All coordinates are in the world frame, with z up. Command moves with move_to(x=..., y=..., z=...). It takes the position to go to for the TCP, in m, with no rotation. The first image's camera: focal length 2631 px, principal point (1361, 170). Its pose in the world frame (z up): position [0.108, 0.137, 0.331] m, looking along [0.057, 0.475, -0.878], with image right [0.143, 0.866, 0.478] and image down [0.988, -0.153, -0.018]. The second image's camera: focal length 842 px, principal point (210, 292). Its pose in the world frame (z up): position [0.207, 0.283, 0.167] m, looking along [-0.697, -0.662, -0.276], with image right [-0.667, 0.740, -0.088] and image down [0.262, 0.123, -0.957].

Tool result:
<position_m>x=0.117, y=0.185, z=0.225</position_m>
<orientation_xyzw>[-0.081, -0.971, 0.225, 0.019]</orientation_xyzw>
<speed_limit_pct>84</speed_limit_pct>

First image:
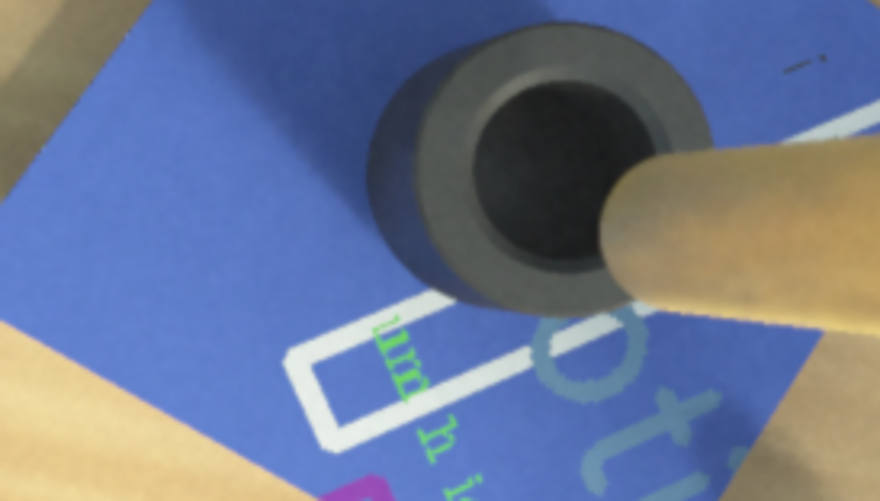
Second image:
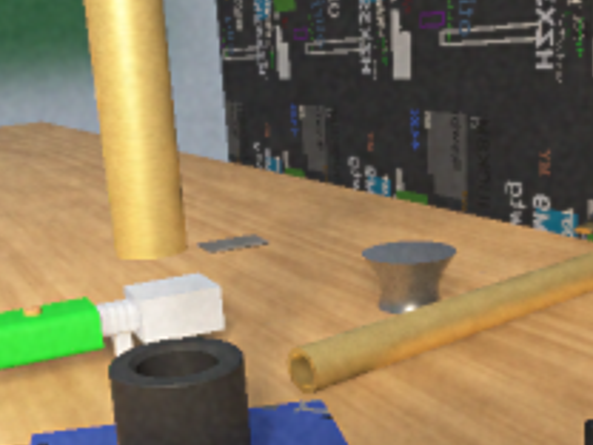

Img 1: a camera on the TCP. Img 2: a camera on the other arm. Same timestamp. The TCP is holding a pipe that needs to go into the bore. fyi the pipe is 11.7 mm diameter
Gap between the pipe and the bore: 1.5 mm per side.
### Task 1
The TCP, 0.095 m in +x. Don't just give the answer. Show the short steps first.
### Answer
Now at x=0.117, y=0.185, z=0.225
Move by x=0.095, y=0.000, z=0.000
x: 0.117 + 0.095 = 0.212
y: 0.185 + 0.000 = 0.185
z: 0.225 + 0.000 = 0.225
Final answer: move_to(x=0.212, y=0.185, z=0.225)
